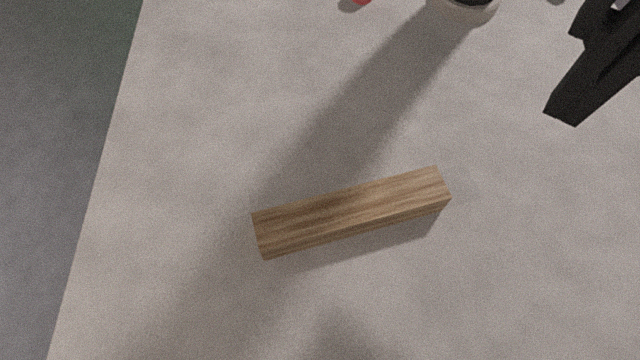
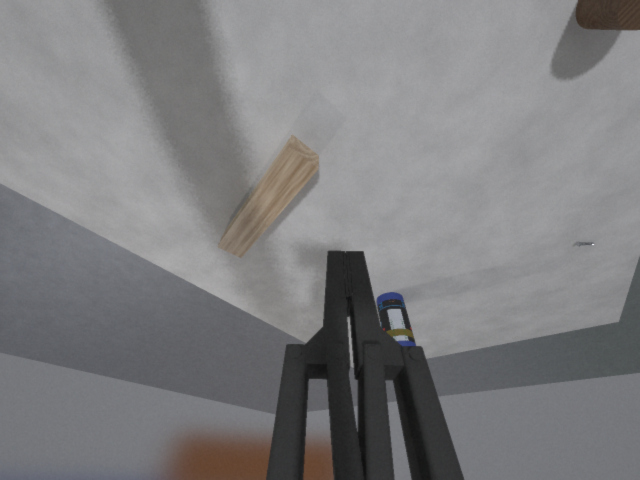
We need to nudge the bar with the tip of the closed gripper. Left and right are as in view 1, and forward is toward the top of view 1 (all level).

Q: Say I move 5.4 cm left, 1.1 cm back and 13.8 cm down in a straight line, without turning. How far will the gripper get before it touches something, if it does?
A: About 13.9 cm
